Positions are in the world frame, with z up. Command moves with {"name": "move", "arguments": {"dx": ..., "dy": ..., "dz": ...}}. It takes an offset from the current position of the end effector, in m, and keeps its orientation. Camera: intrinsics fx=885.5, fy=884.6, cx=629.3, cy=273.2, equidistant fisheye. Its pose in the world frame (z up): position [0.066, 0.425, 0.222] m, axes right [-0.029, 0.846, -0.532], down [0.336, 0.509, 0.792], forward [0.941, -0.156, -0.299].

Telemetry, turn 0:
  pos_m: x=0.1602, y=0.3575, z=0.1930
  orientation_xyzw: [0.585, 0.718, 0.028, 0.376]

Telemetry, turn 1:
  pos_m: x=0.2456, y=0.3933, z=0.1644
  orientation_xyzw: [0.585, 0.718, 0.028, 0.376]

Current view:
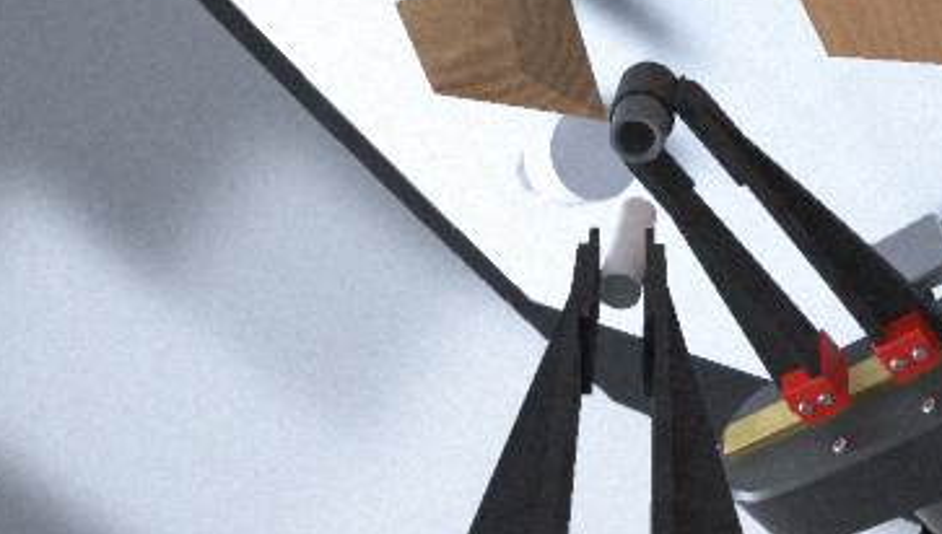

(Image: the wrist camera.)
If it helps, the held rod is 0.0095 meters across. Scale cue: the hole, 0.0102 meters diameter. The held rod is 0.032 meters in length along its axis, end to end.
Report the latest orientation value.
[0.585, 0.718, 0.028, 0.376]
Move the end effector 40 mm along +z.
{"name": "move", "arguments": {"dx": 0.0000, "dy": 0.0000, "dz": 0.0400}}
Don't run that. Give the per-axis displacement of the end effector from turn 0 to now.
x=0.0854, y=0.0358, z=-0.0286
